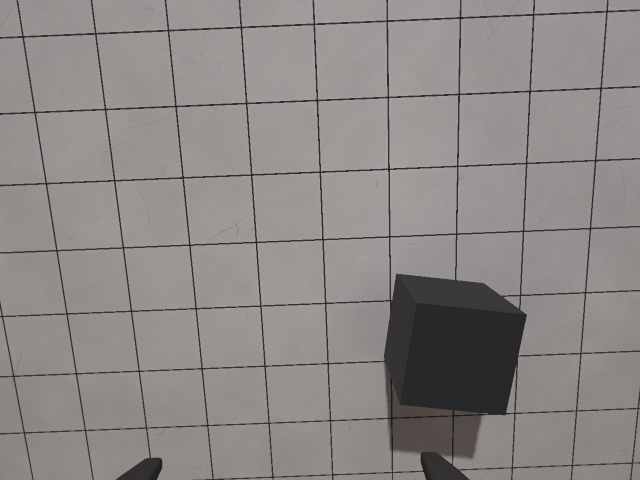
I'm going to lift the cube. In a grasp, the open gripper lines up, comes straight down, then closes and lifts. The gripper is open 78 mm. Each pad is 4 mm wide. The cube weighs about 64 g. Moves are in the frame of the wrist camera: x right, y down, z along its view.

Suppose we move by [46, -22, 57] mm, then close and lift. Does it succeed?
Yes.
